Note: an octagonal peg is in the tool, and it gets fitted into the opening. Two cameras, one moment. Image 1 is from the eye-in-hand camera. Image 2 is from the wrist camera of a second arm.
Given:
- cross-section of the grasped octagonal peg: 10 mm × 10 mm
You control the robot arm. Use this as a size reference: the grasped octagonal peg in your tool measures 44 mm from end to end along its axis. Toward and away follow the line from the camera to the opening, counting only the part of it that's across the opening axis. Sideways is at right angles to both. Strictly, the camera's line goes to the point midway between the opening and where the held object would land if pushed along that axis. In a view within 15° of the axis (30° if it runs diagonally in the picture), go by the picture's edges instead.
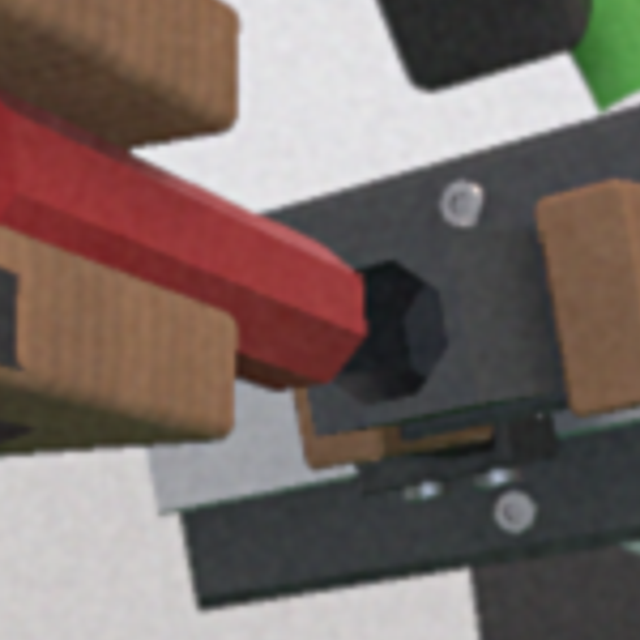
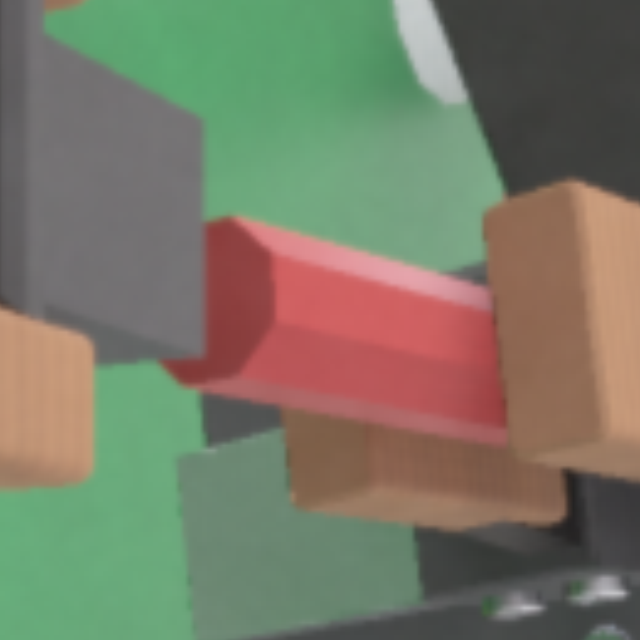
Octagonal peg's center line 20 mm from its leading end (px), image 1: (159, 263)
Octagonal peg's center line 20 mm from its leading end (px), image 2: (377, 341)
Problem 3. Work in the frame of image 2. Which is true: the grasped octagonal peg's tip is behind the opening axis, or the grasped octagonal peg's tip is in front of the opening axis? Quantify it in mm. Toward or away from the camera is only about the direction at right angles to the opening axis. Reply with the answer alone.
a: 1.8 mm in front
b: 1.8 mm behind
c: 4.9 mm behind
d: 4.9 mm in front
a
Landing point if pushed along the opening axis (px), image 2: (119, 268)
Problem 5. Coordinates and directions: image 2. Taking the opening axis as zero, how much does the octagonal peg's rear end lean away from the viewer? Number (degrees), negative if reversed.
-9.6
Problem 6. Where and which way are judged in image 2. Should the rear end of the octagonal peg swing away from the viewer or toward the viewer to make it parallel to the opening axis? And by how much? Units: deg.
9.6° away
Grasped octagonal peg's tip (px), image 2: (206, 302)
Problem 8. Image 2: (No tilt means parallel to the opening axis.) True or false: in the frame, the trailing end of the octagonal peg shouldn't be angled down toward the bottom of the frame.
False
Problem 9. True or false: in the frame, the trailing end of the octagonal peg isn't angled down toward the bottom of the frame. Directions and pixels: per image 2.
True
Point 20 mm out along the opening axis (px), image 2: (238, 306)
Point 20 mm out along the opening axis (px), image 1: (268, 337)
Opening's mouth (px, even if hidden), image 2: (96, 251)
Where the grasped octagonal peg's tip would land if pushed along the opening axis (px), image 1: (361, 317)
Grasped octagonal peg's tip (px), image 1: (297, 319)
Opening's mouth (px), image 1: (379, 333)
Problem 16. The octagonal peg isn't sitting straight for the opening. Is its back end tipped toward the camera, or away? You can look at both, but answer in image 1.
Away
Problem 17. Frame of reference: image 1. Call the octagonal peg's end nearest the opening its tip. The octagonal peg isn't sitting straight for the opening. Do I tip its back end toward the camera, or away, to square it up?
Toward
